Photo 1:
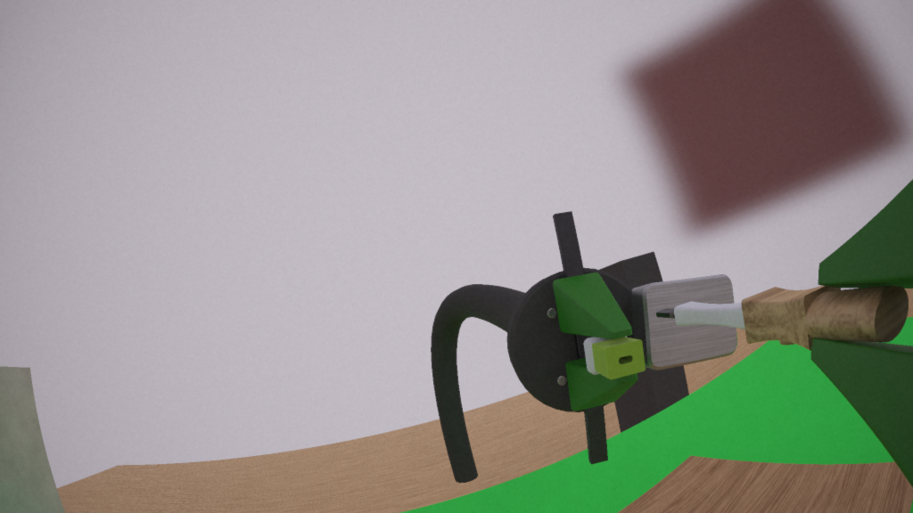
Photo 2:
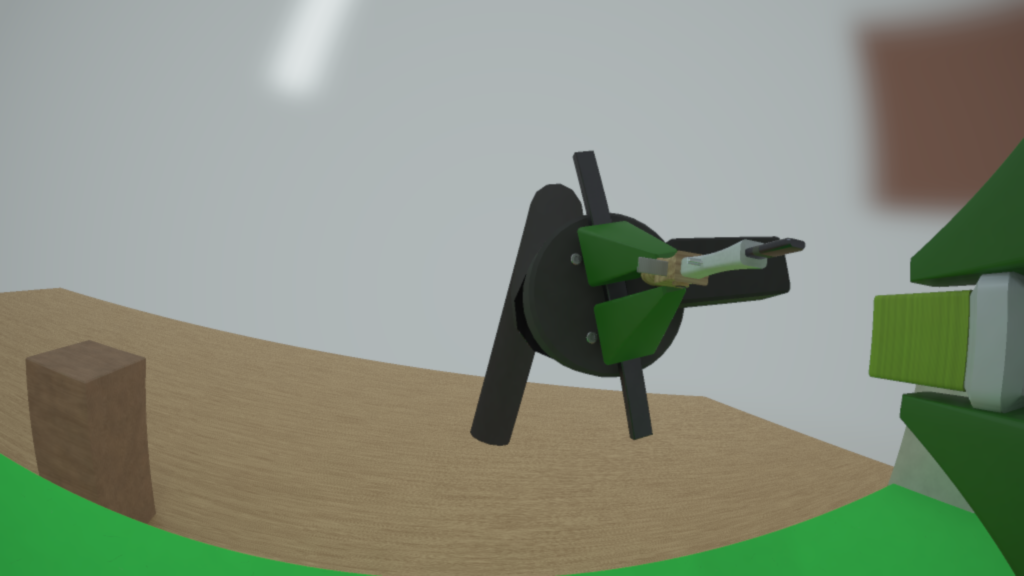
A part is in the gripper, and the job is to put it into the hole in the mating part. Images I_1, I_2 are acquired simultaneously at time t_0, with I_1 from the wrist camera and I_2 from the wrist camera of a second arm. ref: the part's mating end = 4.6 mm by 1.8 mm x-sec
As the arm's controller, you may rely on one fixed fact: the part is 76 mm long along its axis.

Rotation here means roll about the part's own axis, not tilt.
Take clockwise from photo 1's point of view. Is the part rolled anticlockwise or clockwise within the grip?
anticlockwise
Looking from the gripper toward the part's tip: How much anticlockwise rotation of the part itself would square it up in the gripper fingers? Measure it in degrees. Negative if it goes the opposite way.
-18
